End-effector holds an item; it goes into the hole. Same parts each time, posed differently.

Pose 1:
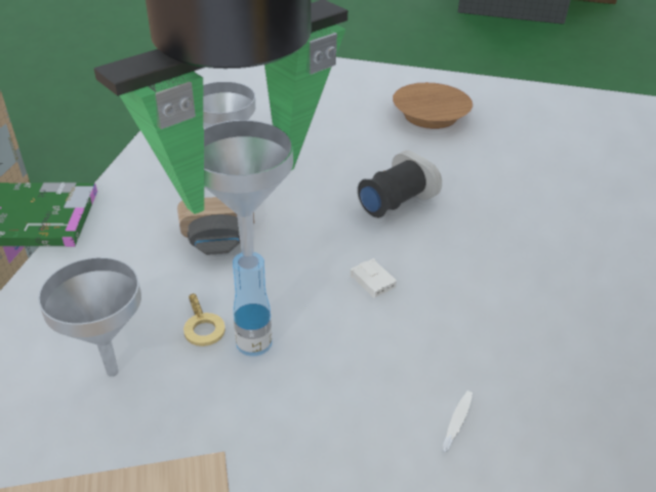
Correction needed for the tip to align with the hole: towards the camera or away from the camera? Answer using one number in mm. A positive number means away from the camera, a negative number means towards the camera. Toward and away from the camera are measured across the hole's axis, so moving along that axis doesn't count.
0.0
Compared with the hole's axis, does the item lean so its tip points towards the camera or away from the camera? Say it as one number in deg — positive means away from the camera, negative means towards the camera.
0.0
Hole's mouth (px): [248, 261]

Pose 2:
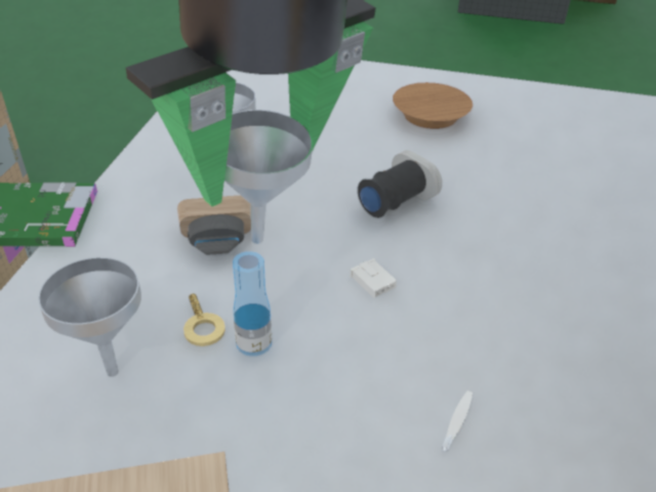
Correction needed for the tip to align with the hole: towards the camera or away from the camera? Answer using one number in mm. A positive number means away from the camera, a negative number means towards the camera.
-6.3
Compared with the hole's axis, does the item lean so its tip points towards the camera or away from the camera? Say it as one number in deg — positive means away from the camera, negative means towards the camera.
5.8
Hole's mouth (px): [248, 261]

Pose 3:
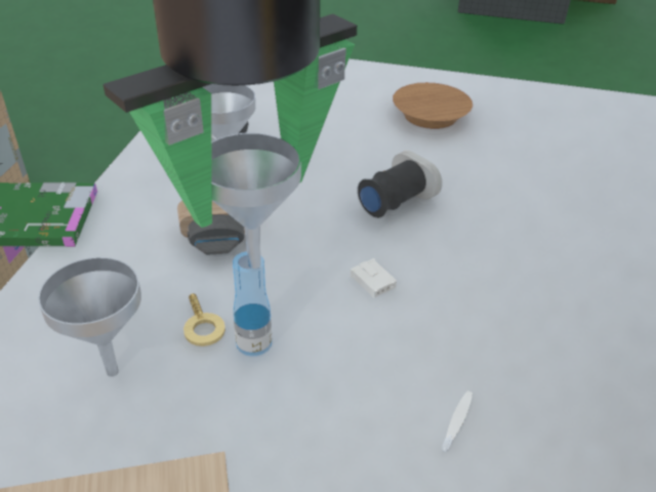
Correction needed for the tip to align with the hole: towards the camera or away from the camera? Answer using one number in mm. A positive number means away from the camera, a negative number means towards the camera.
4.4
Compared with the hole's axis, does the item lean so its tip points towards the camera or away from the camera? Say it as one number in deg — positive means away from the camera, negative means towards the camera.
0.0
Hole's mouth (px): [248, 261]

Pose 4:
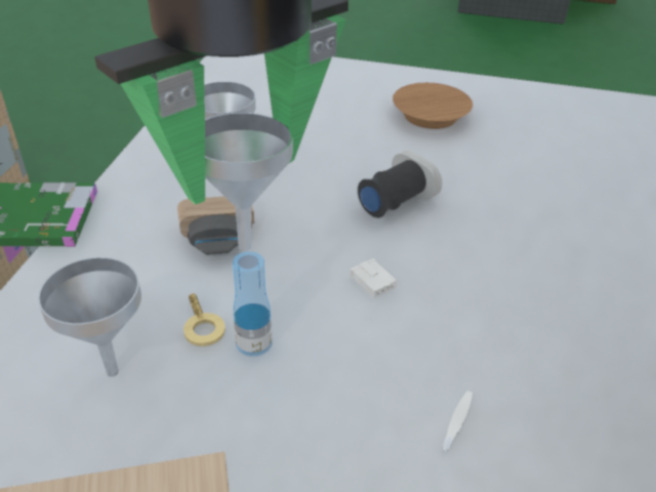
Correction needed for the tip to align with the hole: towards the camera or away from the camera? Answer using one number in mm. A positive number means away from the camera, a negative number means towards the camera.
-0.6
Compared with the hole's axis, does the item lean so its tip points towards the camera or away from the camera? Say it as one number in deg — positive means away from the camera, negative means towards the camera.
-2.6
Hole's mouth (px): [248, 261]

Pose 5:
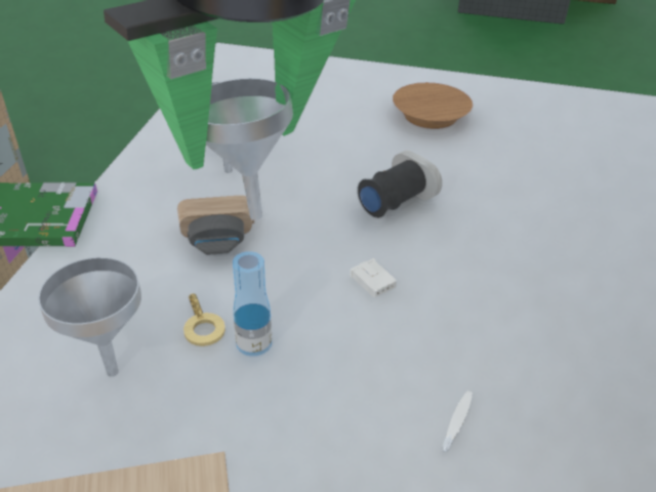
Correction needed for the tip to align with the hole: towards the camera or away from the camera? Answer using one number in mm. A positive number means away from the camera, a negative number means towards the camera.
-7.1
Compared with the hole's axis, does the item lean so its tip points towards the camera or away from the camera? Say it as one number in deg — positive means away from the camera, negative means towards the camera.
-3.3
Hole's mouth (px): [248, 261]

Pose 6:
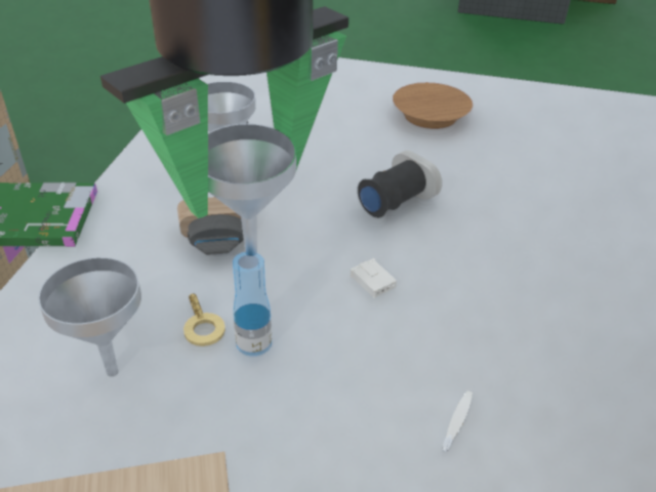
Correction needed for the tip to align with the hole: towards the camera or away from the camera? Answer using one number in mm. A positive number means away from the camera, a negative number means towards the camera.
-5.7
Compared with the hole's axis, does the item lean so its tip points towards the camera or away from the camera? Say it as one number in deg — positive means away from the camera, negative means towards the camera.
3.0
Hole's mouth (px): [248, 261]

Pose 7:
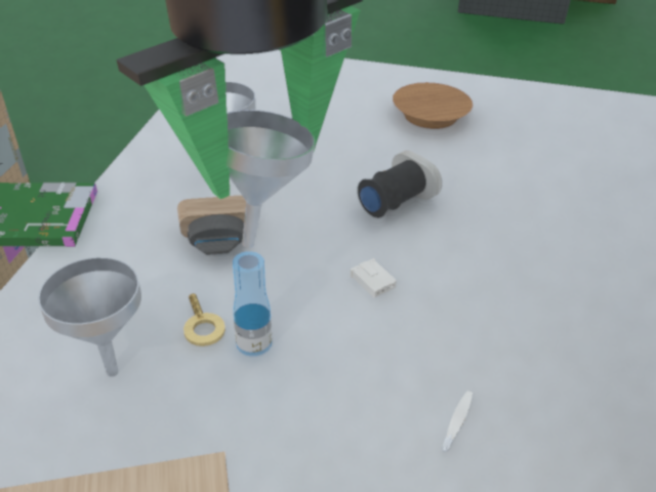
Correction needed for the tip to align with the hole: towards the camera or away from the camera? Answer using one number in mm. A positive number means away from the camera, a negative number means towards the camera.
-2.3
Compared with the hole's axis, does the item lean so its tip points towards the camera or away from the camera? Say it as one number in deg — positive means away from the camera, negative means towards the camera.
-3.1
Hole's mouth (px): [248, 261]

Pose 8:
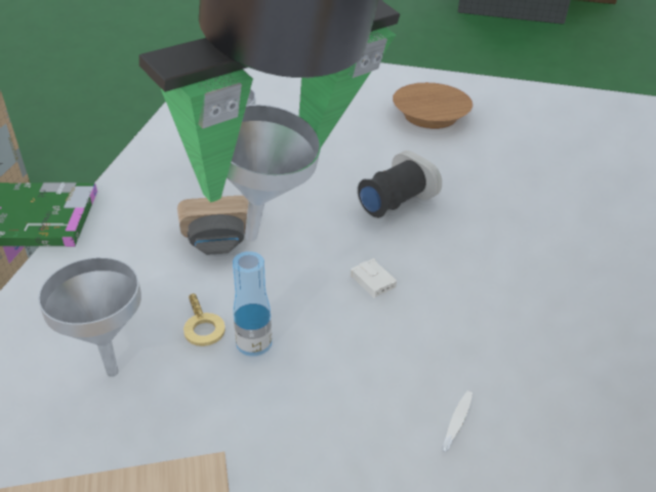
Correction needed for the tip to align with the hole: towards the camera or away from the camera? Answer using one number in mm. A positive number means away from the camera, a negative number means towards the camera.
1.2
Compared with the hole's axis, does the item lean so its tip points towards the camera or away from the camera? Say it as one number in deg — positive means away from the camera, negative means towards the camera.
8.6
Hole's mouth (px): [248, 261]
